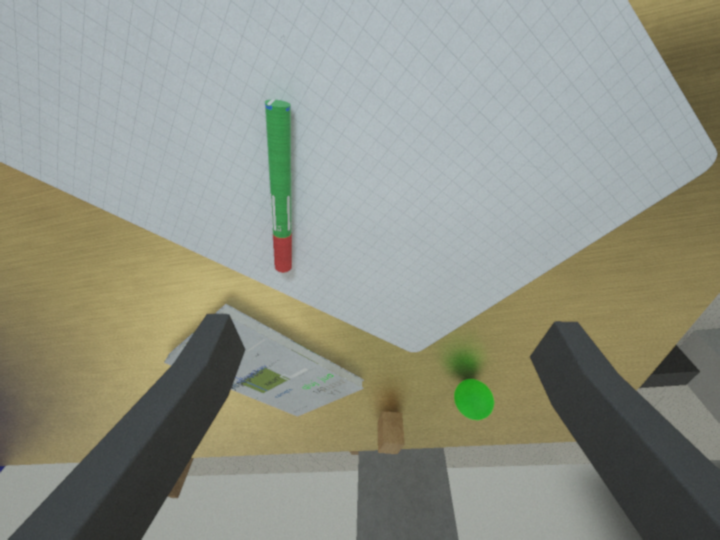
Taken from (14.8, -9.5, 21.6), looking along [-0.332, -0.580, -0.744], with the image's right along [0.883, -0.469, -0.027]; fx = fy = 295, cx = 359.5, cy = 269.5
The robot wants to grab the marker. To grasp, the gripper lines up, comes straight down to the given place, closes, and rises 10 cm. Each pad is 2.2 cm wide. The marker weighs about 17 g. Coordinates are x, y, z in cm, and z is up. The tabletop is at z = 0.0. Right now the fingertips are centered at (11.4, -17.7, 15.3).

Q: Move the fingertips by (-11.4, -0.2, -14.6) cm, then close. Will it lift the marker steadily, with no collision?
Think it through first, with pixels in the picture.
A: Open fingertips: (197, 228) and (322, 231)
Their height above the table: 0.7 cm
Way in: clear.
The fingers overlap it by 0.9 cm from their tips.
Width at the pads: 2.2 cm
Once gripped, the pads press on it head-on.
Weight: about 17 g
Center of mass: (281, 201), 2.8 cm horizontally from the middle of where it's gripped
The pads can hold that.
Answer: Yes.
